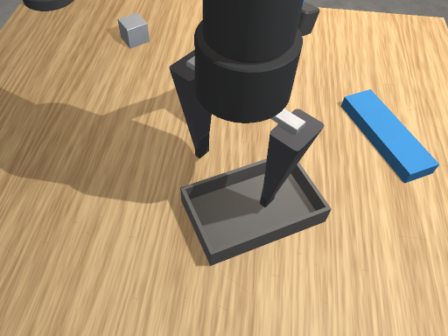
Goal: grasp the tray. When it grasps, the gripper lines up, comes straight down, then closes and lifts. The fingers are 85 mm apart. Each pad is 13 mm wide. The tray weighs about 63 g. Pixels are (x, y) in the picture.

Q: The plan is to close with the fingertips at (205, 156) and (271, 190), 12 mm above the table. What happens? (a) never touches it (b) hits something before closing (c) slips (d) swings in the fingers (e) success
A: e
